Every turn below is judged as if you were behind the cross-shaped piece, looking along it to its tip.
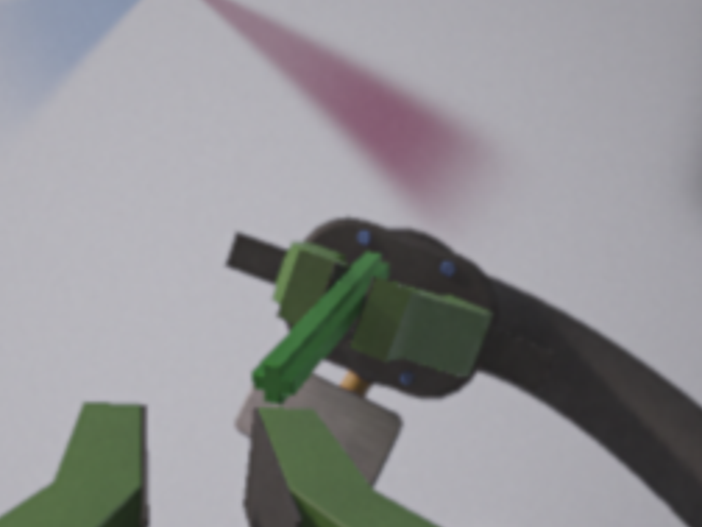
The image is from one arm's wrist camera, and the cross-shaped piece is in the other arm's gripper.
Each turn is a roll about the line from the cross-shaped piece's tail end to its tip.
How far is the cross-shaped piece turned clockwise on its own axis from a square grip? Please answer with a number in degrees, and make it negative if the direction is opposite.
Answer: +14.5

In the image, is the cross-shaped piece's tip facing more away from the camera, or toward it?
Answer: toward
